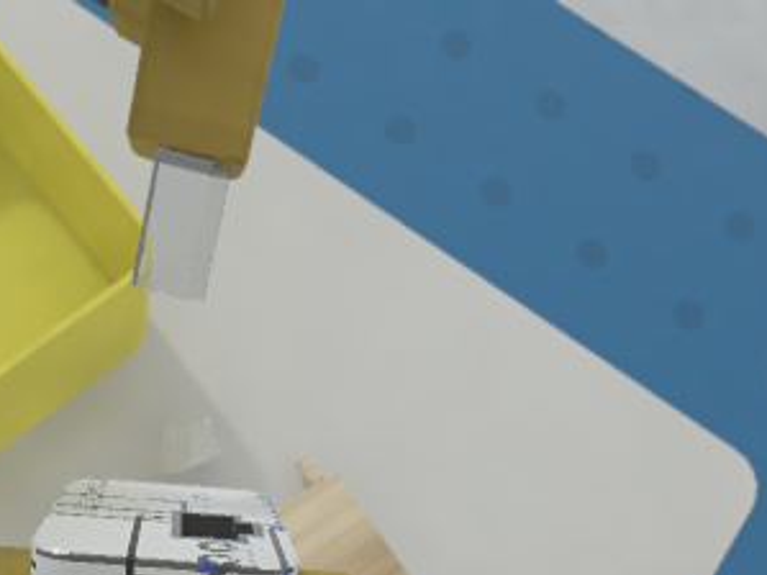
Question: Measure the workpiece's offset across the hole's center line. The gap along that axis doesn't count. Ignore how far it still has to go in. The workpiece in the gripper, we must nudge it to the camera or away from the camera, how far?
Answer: To the camera, 8 mm.
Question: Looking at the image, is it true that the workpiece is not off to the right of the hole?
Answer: Yes
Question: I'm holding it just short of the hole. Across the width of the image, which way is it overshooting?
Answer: To the left.
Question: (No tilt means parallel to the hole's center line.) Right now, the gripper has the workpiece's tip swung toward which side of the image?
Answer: Left
